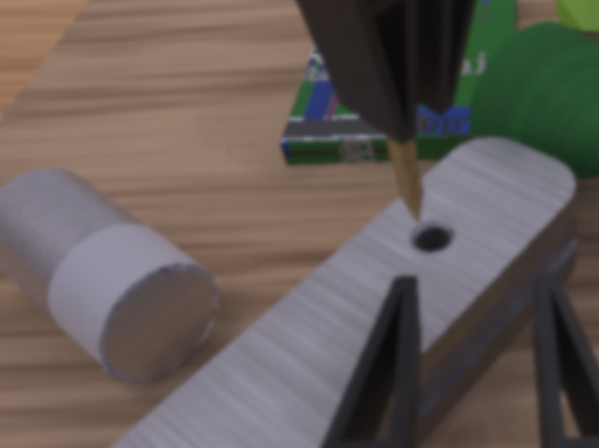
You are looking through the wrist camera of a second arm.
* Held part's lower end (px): (418, 221)
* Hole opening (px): (432, 235)
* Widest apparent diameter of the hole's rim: 36 px
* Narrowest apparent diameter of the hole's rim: 25 px
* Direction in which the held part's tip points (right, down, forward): [0.12, 0.80, 0.58]
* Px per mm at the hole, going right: 5.1
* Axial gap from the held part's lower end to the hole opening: 8.0 mm
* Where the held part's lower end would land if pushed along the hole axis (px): (424, 251)
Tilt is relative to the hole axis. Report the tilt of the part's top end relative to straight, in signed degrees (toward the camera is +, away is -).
-7°
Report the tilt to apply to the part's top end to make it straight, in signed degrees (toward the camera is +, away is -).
+7°
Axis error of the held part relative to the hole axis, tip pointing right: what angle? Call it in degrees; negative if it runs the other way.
+1
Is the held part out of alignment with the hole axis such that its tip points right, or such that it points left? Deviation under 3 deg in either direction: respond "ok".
ok
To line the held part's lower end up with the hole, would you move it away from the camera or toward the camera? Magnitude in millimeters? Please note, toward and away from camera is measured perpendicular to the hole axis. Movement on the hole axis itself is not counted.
3.6 mm away
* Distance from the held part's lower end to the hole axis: 4.2 mm
